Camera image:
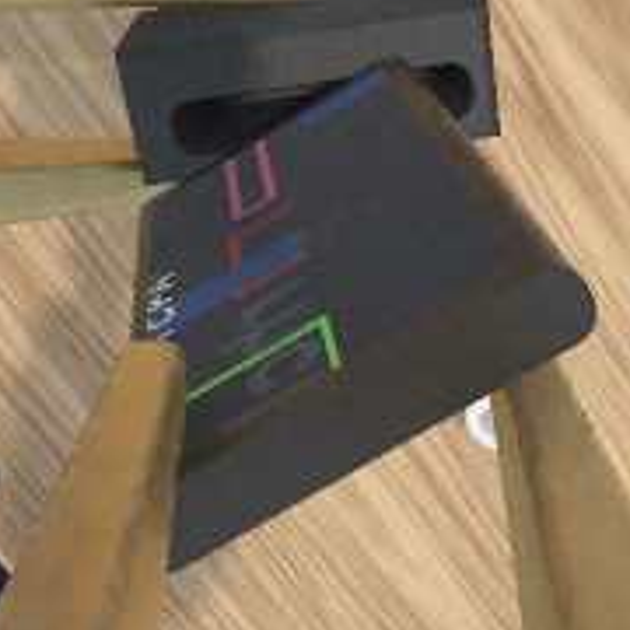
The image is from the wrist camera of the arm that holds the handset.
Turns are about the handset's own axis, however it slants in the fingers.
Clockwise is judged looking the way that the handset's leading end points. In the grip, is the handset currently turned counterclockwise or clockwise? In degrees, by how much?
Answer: 29.4° counterclockwise
